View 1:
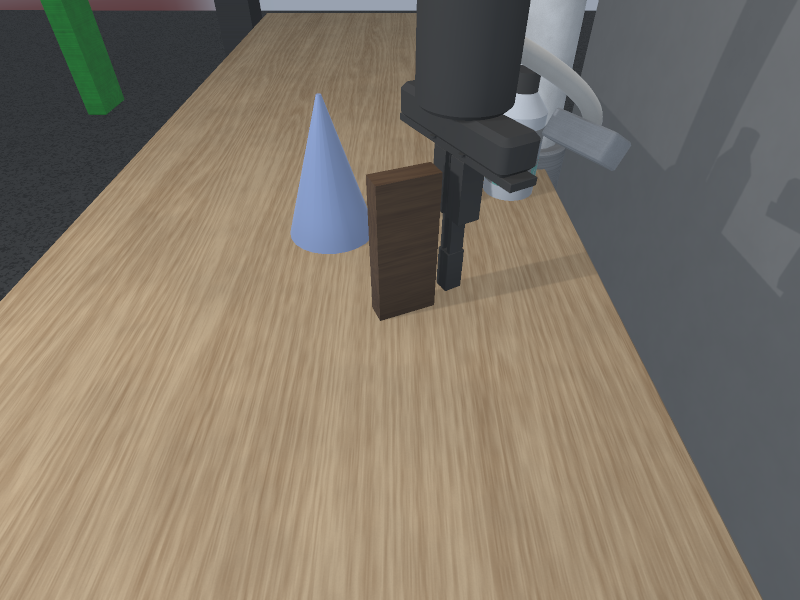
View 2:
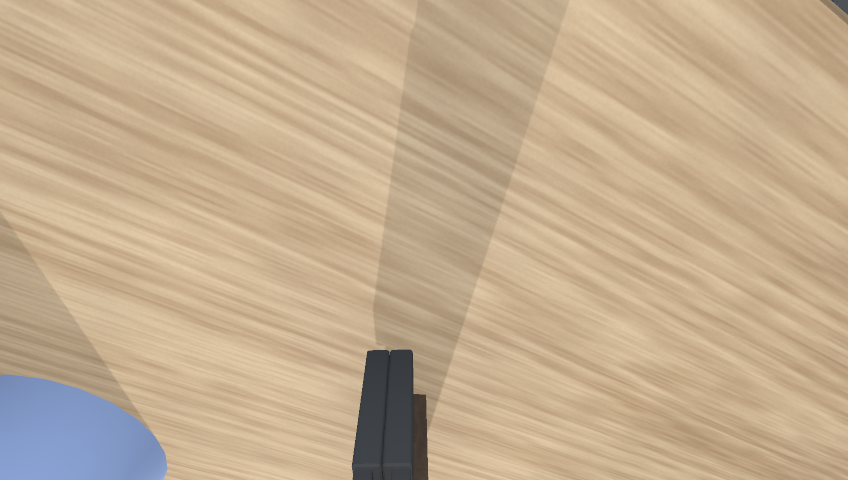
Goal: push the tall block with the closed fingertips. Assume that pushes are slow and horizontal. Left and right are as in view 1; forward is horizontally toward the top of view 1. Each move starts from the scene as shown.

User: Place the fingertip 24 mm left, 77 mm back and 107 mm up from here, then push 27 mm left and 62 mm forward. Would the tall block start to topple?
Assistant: Yes

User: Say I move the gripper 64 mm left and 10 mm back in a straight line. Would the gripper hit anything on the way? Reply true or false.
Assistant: true

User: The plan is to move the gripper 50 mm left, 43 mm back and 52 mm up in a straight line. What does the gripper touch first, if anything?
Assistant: The tall block
